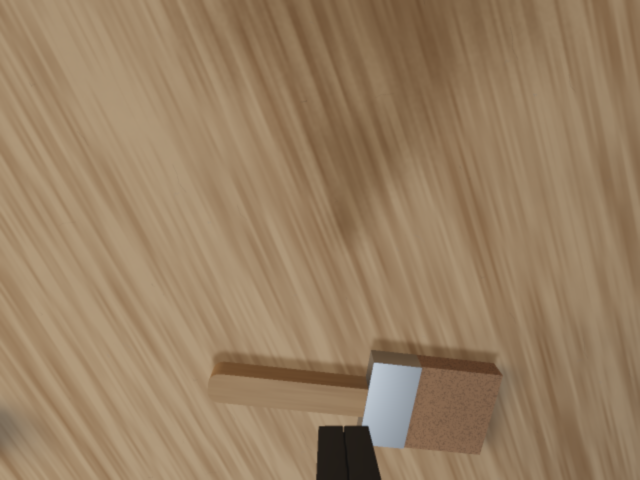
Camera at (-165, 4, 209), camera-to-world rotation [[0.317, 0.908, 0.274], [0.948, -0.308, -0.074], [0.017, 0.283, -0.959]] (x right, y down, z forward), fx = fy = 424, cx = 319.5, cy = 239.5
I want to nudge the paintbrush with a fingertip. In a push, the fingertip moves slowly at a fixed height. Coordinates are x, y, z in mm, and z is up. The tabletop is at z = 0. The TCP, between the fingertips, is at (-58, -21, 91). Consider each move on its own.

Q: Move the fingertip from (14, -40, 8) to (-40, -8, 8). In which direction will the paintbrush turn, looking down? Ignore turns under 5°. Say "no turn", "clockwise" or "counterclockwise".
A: clockwise

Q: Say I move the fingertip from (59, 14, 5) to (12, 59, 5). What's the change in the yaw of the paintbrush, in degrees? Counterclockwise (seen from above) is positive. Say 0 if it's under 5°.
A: 29

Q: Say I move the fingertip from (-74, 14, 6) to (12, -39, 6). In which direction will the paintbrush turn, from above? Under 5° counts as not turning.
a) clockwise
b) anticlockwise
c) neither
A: b

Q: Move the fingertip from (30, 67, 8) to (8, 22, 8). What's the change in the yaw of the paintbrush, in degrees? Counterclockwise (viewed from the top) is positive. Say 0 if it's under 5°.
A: 0

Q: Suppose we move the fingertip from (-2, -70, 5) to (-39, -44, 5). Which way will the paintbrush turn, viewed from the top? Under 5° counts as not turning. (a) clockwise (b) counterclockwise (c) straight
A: a

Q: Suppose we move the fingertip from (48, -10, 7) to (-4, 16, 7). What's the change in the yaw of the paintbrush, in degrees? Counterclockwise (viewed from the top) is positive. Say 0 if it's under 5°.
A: 27
